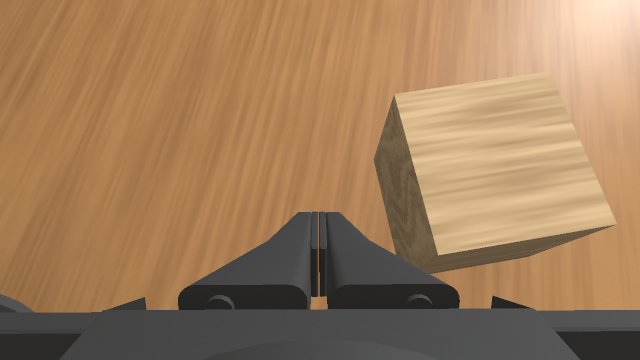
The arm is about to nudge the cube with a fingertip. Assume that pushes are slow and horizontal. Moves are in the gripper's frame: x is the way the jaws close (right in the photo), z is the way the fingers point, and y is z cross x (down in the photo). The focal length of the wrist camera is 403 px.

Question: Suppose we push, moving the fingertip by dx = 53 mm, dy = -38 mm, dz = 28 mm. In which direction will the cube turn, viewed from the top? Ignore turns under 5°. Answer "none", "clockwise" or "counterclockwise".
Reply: clockwise

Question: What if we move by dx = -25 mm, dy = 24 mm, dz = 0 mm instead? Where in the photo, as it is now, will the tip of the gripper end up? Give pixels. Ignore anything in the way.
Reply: [243, 299]
